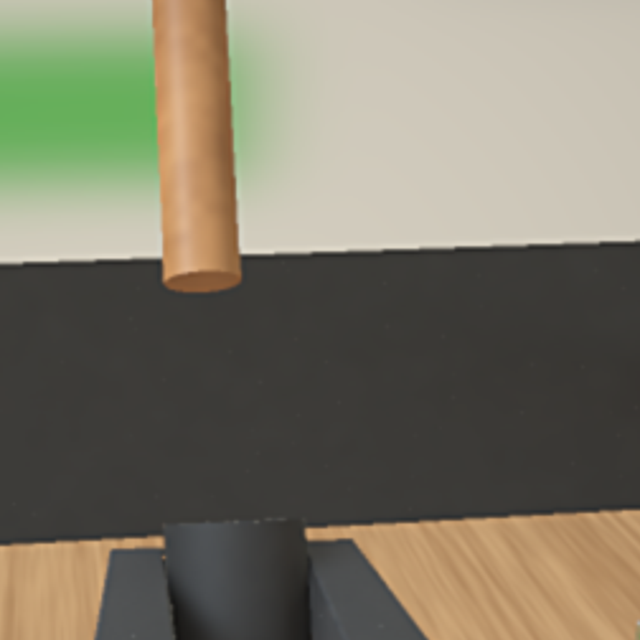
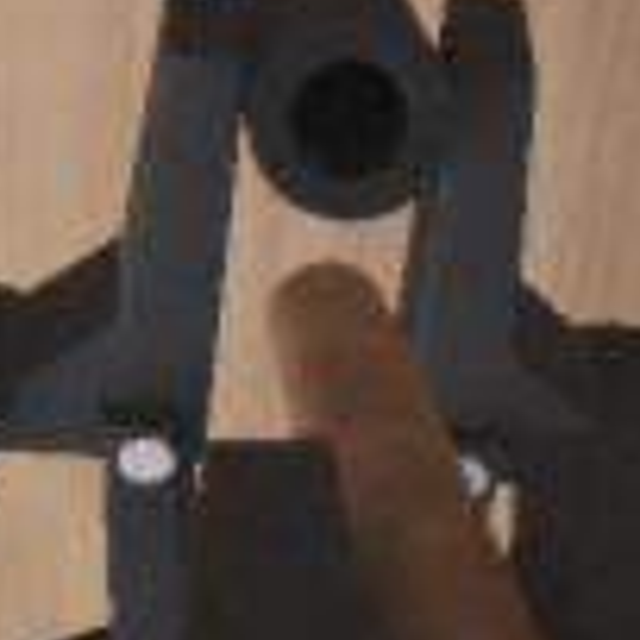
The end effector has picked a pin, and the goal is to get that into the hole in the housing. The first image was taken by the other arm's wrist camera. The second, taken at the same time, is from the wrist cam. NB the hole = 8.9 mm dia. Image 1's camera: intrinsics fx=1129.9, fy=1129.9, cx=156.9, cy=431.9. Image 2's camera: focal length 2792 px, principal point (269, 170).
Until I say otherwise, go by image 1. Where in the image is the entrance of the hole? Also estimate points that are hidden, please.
(234, 521)

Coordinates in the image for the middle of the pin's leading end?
(202, 281)

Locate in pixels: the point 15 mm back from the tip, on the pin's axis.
(196, 147)

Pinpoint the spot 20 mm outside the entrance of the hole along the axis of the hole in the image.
(225, 344)

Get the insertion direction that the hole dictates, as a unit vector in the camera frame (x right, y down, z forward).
[0.04, 1.00, -0.07]

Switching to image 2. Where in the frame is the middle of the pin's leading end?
(327, 321)

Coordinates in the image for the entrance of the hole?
(351, 118)

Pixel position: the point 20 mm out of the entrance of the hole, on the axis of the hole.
(375, 185)

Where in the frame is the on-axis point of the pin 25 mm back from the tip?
(362, 419)

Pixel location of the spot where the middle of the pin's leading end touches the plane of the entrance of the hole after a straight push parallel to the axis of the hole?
(303, 221)

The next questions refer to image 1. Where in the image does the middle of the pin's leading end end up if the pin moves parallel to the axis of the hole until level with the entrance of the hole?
(213, 523)

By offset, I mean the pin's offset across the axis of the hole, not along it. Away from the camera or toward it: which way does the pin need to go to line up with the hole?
away

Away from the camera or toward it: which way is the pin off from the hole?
toward

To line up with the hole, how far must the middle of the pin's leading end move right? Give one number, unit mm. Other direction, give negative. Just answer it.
2.2

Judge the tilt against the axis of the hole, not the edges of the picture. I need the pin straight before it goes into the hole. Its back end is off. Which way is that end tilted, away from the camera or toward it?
Away from the camera.
